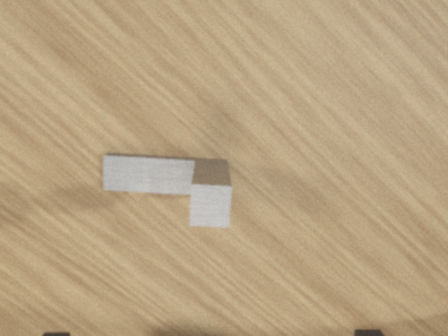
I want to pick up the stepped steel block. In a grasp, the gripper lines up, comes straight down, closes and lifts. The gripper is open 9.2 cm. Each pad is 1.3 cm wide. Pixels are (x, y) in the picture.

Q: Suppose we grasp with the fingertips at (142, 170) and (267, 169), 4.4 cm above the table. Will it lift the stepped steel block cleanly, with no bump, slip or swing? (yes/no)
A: yes
